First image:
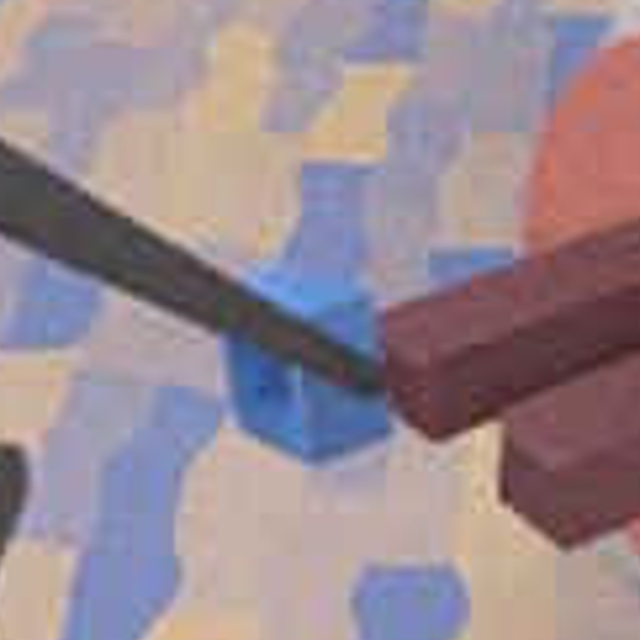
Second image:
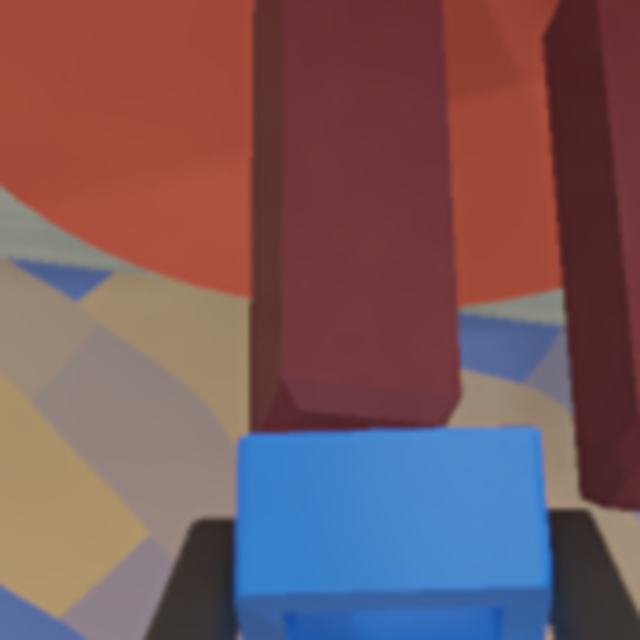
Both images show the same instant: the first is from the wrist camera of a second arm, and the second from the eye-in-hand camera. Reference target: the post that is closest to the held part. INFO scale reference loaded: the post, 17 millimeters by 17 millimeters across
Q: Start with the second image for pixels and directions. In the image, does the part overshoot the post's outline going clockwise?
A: No.
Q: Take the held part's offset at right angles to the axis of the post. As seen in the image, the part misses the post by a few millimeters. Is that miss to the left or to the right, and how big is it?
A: To the right, 3.4 mm
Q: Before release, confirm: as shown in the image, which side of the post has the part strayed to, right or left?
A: Right
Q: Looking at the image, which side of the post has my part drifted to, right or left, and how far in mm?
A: Right, 3.4 mm
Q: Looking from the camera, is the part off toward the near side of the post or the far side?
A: Near side
